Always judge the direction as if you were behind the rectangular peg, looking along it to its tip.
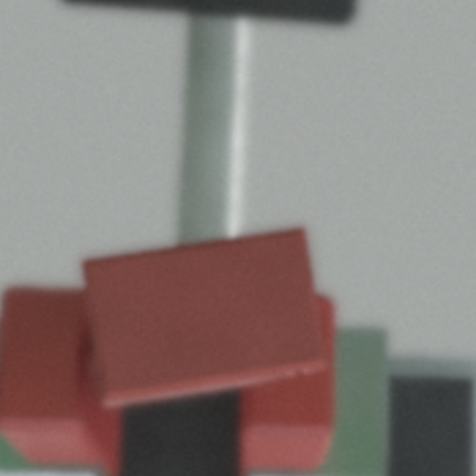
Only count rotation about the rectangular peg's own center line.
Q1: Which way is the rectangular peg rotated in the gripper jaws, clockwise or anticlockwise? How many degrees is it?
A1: clockwise, 11°
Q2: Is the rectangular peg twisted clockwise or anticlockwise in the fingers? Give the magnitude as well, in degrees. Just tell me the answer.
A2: clockwise, 11°
